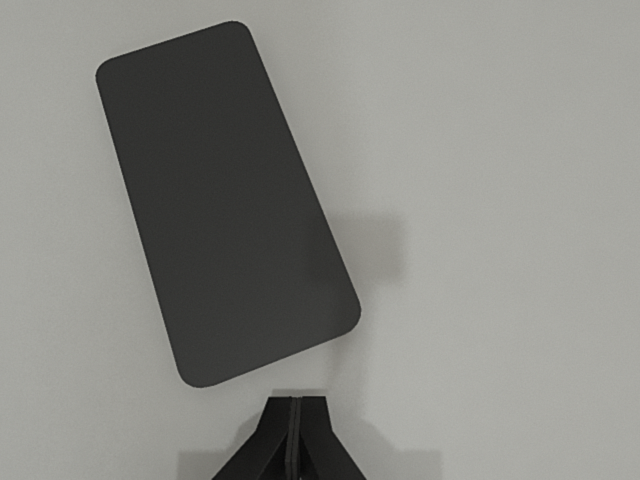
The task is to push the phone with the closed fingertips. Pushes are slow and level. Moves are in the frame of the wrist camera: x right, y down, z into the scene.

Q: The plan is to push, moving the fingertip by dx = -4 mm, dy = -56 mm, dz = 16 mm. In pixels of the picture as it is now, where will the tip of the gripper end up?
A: [289, 261]

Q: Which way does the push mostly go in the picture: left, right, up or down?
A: up

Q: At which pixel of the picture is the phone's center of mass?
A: [220, 187]

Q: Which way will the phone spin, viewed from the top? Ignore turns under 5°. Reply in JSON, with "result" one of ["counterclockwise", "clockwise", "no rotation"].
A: {"result": "counterclockwise"}

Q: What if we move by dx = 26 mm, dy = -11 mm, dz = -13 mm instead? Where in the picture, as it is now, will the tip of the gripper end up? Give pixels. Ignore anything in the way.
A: [373, 401]

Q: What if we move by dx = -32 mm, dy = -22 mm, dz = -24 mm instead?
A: [188, 377]
